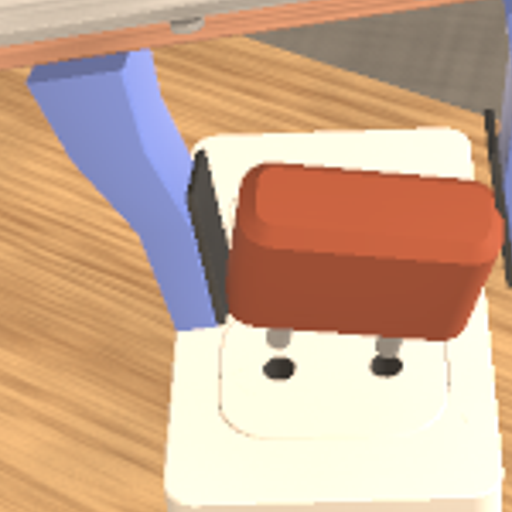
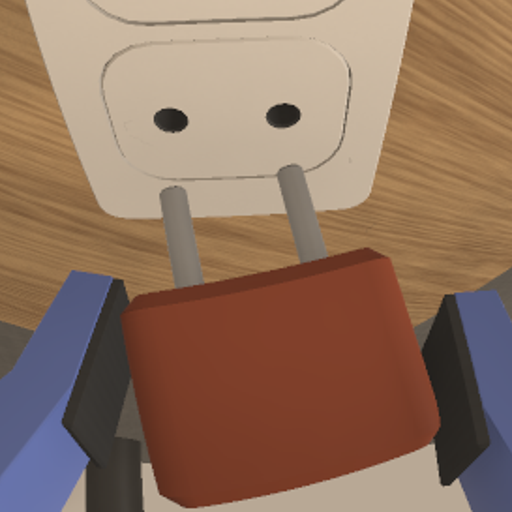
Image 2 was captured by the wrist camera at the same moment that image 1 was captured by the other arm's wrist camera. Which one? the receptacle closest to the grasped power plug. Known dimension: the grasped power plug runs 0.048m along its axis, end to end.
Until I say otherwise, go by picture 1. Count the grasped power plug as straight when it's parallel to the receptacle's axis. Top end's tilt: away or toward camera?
toward
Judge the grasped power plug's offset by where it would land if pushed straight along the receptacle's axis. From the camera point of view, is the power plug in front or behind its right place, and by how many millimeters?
In front, 4 mm
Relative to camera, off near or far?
Near
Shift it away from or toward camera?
Away
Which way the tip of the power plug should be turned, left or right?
It should be turned to the right.
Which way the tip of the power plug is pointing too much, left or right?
It points too much to the left.
